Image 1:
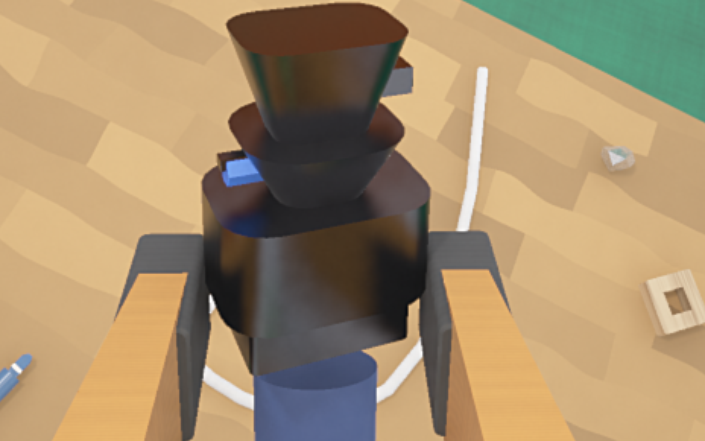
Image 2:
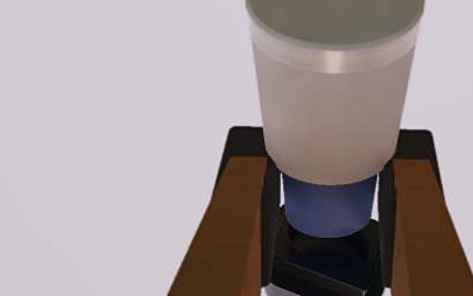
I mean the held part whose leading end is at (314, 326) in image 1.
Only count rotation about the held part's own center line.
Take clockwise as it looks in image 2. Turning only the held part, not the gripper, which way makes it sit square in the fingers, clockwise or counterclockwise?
Counterclockwise

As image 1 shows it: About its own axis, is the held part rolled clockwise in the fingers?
No

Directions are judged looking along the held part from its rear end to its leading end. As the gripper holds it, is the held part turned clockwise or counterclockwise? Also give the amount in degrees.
Counterclockwise, 19°

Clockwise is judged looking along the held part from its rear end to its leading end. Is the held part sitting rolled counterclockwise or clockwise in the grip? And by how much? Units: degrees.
Counterclockwise, 19°
